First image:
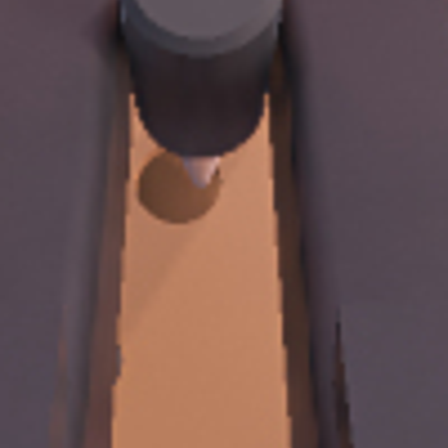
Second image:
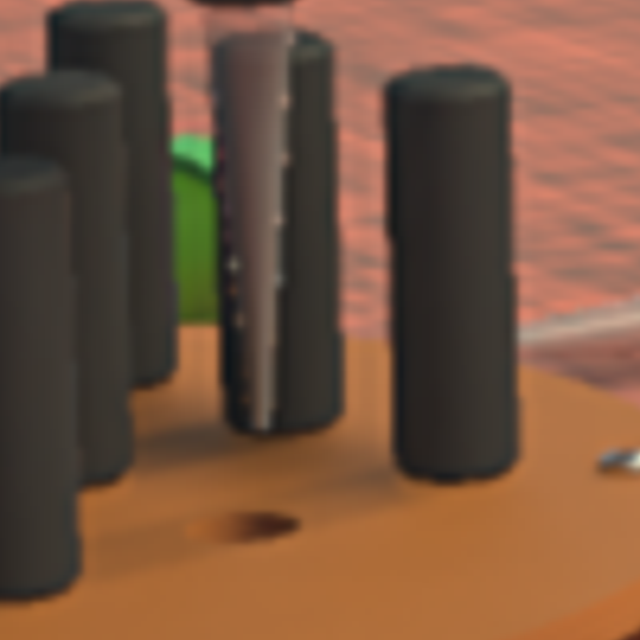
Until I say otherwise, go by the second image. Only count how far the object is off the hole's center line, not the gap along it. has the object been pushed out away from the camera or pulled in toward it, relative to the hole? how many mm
pulled in toward the camera, 2.7 mm

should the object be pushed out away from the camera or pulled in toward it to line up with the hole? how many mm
pushed out away from the camera, 2.7 mm

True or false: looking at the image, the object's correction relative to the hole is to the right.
False
